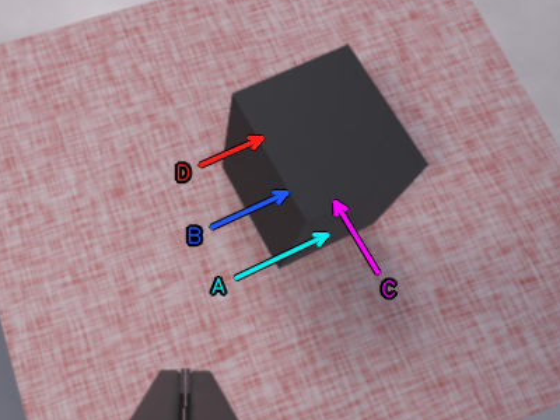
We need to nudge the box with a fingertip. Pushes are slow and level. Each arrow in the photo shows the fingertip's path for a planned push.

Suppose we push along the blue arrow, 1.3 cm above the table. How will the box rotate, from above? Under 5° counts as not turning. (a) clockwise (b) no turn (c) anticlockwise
b
